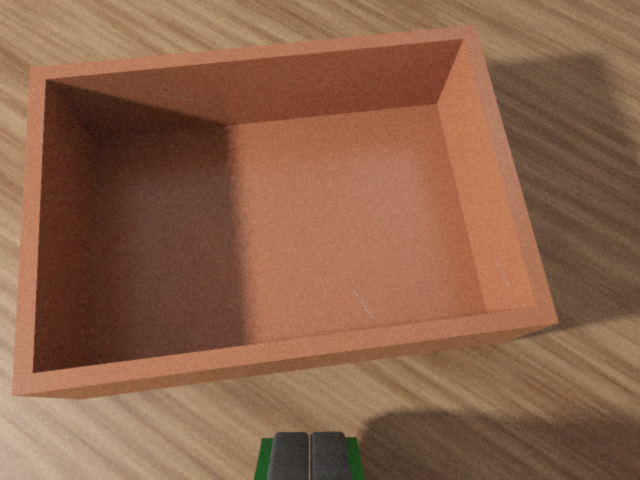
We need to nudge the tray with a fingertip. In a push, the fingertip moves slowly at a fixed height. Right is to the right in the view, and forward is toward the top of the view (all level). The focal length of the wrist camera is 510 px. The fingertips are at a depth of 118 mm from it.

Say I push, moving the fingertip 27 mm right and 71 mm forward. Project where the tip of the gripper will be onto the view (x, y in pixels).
[408, 196]

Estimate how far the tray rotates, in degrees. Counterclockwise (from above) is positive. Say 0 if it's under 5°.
37
